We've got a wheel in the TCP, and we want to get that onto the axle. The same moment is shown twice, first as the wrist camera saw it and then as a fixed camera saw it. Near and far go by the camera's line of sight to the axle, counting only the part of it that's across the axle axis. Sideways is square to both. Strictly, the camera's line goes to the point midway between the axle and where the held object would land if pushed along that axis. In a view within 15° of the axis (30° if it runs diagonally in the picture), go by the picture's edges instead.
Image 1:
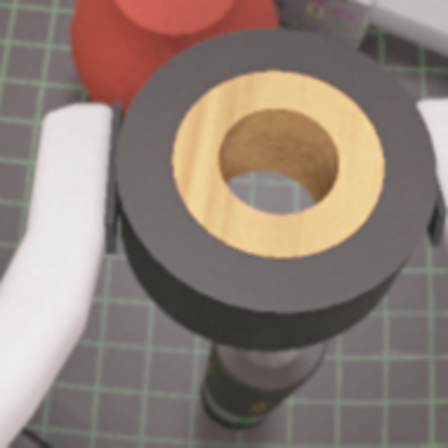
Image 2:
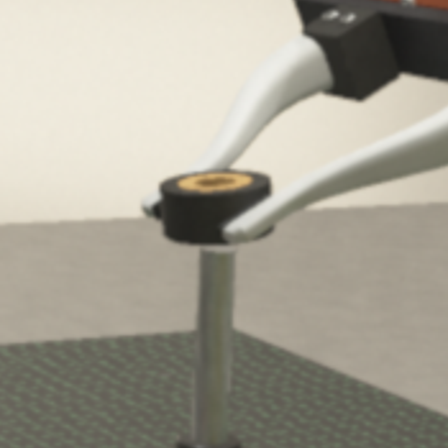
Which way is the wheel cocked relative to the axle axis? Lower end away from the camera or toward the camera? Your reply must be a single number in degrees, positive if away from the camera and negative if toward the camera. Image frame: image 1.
-7.4
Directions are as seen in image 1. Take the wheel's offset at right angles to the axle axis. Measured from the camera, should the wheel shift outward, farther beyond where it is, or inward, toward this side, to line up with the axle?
Inward
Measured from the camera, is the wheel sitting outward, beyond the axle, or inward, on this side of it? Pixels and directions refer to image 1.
Outward
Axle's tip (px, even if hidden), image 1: (311, 264)
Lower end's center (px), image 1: (264, 218)
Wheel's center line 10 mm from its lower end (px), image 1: (274, 178)
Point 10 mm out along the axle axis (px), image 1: (323, 242)
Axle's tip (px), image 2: (217, 248)
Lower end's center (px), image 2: (218, 233)
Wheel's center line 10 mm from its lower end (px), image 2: (216, 196)
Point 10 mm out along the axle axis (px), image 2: (219, 211)
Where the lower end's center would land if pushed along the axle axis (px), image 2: (217, 252)
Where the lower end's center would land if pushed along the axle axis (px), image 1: (260, 231)
